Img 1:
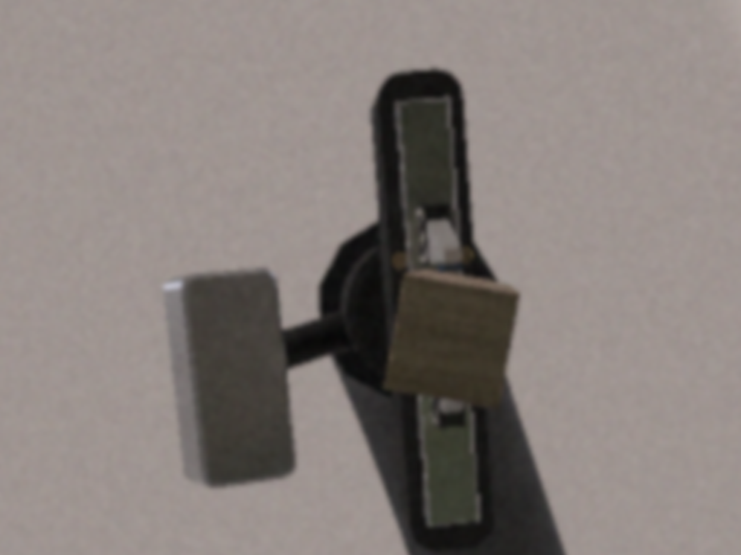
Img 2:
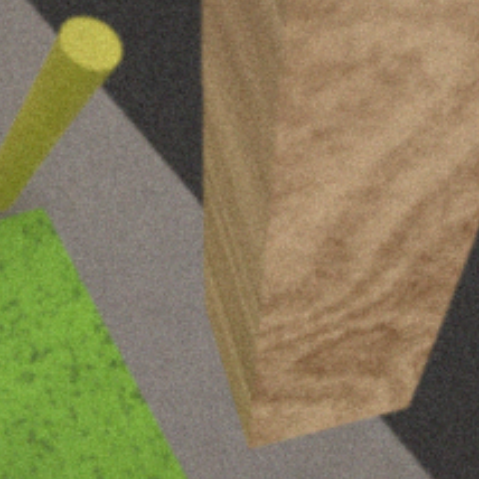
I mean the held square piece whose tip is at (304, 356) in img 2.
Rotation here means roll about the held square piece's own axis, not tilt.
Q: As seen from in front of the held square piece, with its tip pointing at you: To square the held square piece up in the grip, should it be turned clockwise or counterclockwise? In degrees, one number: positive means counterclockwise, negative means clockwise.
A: 14
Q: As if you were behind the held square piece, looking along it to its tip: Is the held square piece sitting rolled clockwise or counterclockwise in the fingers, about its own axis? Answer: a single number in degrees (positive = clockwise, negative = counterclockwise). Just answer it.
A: -14
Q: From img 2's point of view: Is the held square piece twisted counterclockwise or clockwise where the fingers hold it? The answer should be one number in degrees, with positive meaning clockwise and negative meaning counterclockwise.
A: -14
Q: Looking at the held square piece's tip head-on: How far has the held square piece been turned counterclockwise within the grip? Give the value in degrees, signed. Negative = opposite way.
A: -14
